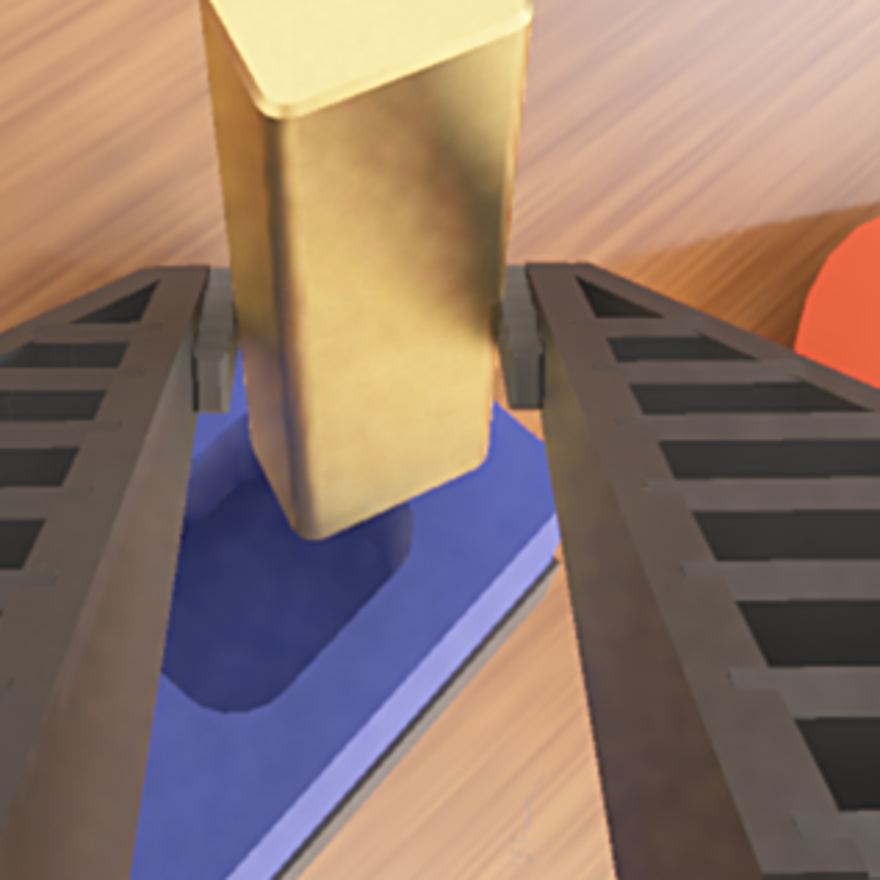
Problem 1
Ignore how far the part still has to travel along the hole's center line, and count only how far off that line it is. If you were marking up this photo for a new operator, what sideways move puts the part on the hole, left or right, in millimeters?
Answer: Left, 8 mm
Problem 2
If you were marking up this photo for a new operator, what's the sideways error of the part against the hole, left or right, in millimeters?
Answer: Right, 8 mm
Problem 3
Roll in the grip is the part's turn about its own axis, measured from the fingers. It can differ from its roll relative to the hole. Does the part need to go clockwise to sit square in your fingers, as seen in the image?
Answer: Yes
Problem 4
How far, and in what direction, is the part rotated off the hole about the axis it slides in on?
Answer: 22 degrees clockwise
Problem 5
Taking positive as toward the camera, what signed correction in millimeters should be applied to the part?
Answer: +7 mm
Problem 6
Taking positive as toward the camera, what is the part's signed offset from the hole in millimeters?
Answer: -7 mm
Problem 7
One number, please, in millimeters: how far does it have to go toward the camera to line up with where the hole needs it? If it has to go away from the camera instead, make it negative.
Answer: +7 mm
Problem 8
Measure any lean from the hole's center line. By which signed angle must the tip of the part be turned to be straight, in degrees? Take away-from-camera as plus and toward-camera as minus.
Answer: +2°
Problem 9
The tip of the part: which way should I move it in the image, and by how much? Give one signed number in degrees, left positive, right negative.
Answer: 5°
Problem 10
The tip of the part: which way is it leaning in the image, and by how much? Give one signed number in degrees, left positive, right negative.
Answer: -5°
